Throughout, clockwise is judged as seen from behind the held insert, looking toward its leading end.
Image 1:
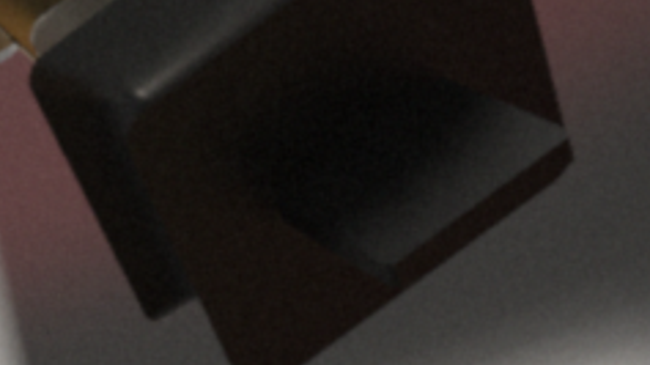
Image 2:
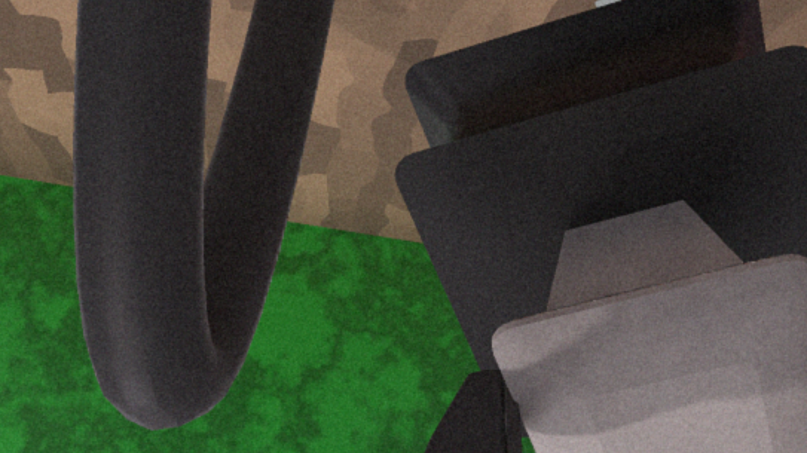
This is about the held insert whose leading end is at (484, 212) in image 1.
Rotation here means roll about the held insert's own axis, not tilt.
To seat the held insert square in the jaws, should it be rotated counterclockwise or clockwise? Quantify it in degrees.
clockwise, 18°
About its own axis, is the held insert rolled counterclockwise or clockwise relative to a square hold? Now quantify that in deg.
counterclockwise, 18°
